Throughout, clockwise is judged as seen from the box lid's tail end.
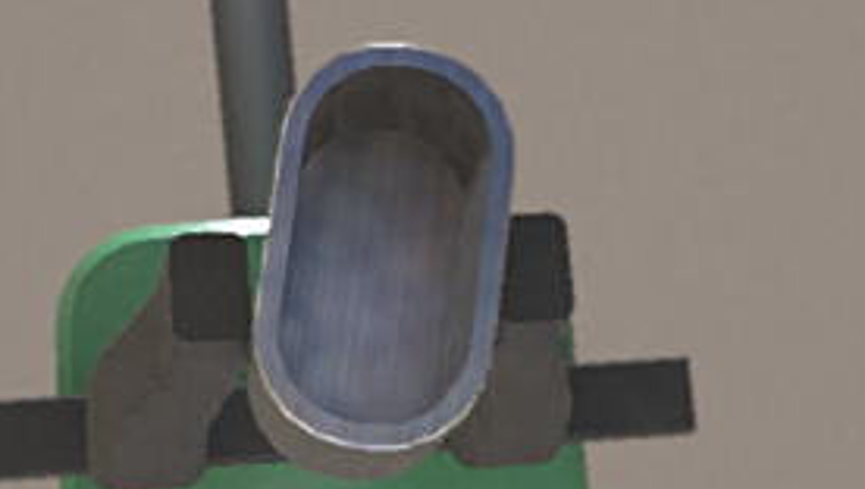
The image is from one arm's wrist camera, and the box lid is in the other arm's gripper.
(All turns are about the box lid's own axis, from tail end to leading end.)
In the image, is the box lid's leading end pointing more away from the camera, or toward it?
toward
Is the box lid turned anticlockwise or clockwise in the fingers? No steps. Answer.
anticlockwise
